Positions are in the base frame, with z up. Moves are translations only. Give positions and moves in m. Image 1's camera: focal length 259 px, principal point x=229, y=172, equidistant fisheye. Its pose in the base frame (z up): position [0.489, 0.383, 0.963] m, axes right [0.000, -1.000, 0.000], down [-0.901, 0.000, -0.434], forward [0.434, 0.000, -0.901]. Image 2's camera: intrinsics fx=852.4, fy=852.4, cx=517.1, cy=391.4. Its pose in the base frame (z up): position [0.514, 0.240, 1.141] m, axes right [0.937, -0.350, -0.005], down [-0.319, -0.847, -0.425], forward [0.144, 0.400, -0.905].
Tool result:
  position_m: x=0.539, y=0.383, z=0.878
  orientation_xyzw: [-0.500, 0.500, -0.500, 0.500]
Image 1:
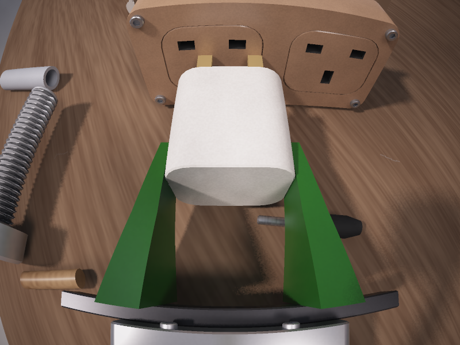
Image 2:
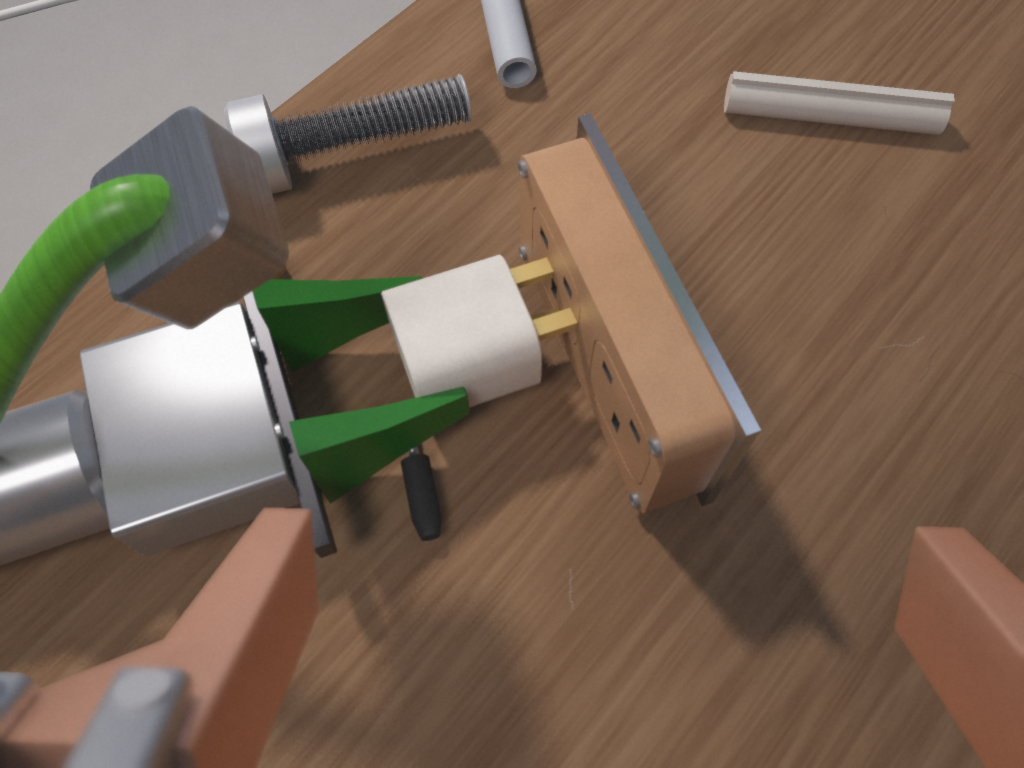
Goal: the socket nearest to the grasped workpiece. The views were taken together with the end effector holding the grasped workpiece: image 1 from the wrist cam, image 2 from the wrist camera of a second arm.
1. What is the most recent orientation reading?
[-0.500, 0.500, -0.500, 0.500]

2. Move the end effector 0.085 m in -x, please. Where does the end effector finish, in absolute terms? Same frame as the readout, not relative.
x=0.454, y=0.383, z=0.878
